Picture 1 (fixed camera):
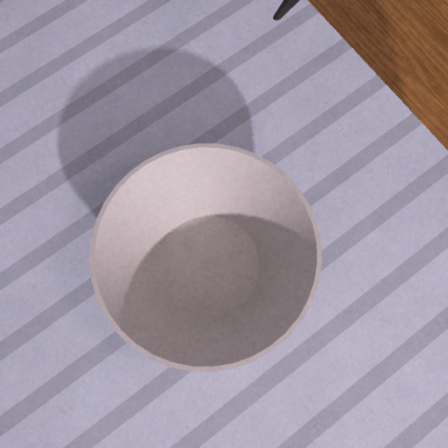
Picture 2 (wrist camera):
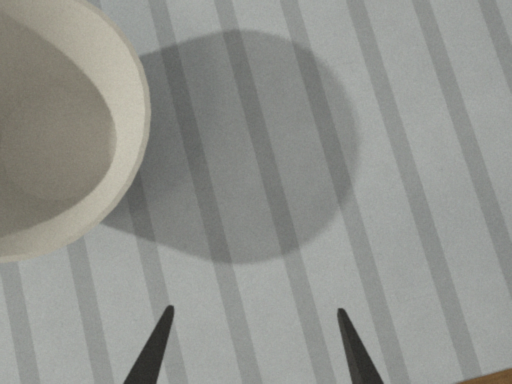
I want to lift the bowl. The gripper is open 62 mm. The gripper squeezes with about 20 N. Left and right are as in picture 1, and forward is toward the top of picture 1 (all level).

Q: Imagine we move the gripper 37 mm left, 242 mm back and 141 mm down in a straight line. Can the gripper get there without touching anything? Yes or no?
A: No
